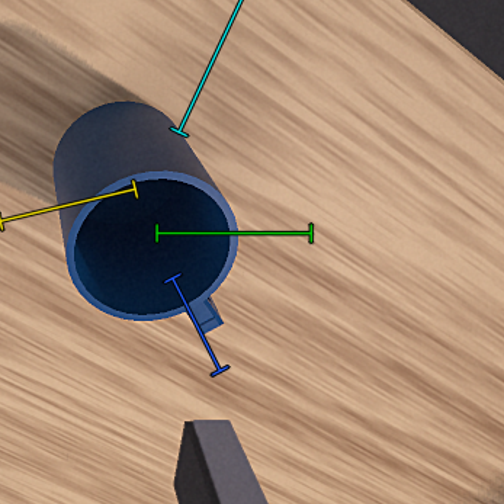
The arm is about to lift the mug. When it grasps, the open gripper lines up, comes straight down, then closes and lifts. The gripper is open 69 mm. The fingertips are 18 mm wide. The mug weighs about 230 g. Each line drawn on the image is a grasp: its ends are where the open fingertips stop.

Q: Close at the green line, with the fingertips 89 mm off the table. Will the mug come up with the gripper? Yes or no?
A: Yes
